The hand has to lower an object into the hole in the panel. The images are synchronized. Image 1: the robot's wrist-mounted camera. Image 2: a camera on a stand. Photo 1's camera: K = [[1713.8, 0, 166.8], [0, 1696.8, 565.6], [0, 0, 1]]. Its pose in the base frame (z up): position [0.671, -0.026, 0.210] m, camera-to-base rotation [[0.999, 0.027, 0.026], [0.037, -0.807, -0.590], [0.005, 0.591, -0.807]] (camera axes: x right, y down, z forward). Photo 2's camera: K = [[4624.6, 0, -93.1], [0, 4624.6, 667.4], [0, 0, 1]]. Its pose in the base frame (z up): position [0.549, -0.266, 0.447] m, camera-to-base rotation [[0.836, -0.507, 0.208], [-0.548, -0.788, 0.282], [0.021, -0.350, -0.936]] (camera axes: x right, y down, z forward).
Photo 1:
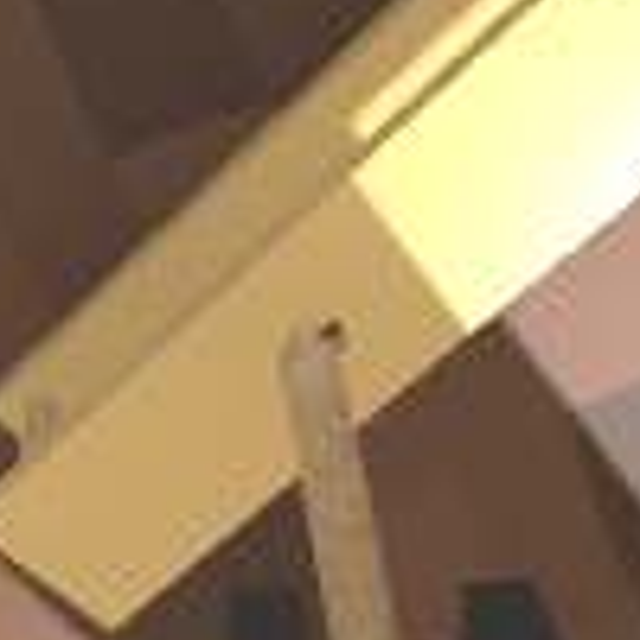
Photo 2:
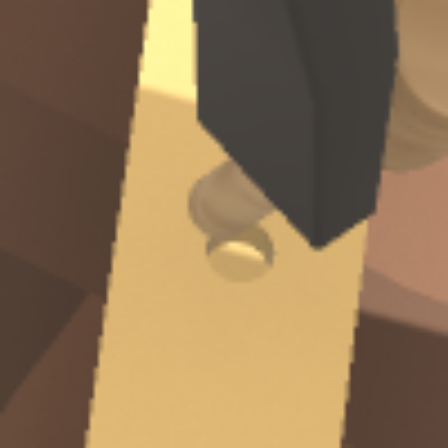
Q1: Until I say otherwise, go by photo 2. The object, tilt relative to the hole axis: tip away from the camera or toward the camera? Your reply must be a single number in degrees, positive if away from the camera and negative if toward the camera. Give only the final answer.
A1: 9
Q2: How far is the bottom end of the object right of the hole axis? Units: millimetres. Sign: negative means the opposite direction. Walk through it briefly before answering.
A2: Tip at (217, 207), hole at (240, 251)
Gap along the axis ≈ 7.5 mm
Pushed straight in, it lands at (211, 241)
Its miss has a component of 30.2 px left
Scale that way ≈ 10.1 px/mm
Offset = 30.2 / 10.1 = 3.0 mm
Final answer: -3.0
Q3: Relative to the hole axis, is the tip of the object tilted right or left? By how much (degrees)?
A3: left, 17 degrees
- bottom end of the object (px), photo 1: (308, 353)
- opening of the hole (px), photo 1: (317, 340)
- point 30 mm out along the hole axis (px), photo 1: (339, 481)
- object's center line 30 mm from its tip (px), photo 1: (350, 569)
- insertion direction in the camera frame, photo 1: [-0.01, -0.59, 0.81]
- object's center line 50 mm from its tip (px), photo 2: (413, 75)
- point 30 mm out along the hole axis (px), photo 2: (268, 111)
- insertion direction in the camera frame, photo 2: [-0.02, 0.35, 0.94]
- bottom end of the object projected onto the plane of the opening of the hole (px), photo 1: (303, 321)
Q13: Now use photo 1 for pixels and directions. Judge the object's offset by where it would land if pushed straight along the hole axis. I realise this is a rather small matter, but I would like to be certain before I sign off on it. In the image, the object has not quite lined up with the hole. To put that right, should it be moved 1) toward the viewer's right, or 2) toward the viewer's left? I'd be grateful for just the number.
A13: 1
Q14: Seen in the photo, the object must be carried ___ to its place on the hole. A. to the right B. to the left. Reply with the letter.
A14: A
